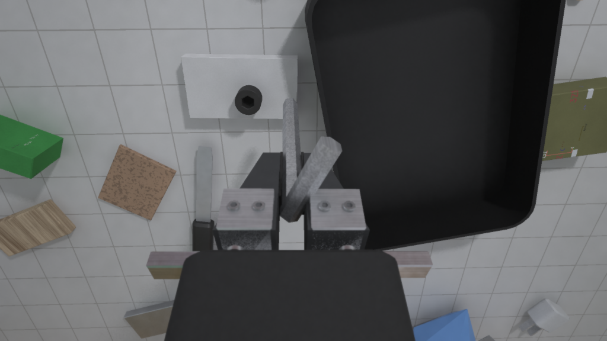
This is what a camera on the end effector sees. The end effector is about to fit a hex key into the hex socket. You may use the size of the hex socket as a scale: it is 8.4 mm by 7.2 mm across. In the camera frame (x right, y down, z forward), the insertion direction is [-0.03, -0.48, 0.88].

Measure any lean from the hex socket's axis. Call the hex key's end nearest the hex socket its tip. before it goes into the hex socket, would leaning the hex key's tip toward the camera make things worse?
yes

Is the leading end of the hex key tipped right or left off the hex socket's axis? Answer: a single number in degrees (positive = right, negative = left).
-3

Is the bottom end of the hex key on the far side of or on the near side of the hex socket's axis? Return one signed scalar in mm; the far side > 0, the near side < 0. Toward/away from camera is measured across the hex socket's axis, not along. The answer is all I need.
-12.8

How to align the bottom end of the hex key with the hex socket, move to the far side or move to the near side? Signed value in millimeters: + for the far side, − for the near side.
12.8

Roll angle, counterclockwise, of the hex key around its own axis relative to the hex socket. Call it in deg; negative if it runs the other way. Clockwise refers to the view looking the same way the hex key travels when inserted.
-24

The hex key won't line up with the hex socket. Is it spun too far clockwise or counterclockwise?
It's spun 24° too far clockwise.

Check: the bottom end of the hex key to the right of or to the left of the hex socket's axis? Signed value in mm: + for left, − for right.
-23.9

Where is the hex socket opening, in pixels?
(247, 102)

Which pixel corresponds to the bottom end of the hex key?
(290, 103)

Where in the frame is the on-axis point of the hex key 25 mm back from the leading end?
(290, 126)

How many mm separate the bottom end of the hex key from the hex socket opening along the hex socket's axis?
23.4 mm

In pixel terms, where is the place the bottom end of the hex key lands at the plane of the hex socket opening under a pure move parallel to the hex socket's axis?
(290, 91)

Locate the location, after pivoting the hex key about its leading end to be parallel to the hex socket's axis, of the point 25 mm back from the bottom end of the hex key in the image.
(289, 119)
